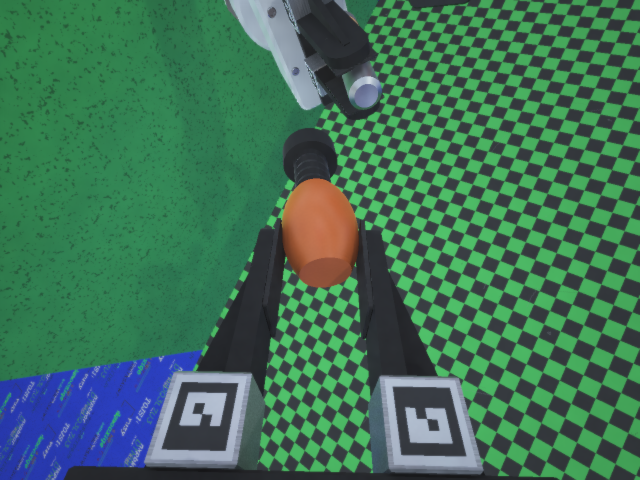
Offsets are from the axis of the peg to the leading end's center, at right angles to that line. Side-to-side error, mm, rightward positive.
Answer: -29.4 mm
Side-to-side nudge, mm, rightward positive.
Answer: 29.4 mm
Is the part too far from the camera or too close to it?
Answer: Too far from the camera, by 16.3 mm.
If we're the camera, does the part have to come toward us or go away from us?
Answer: toward us
